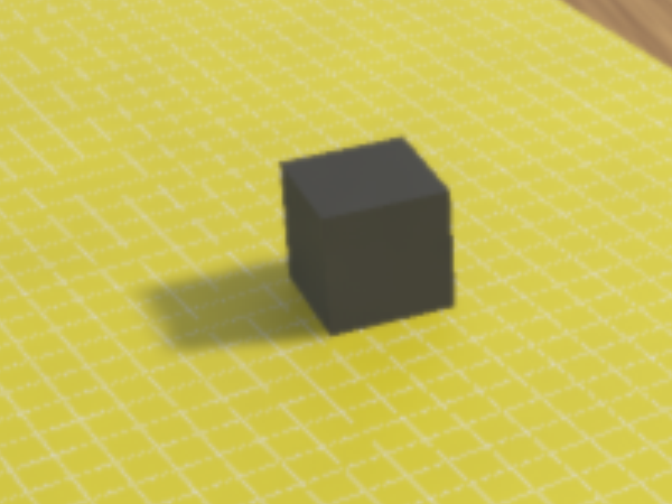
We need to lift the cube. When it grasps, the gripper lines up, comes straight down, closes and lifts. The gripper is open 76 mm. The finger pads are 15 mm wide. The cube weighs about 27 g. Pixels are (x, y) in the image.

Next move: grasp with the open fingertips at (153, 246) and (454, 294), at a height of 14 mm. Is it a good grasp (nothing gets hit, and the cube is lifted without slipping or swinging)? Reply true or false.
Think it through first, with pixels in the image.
Way in: clear.
The fingers overlap it by 17 mm from their tips.
They meet a corner or a slope.
That's too steep for friction to hold.
Answer: false
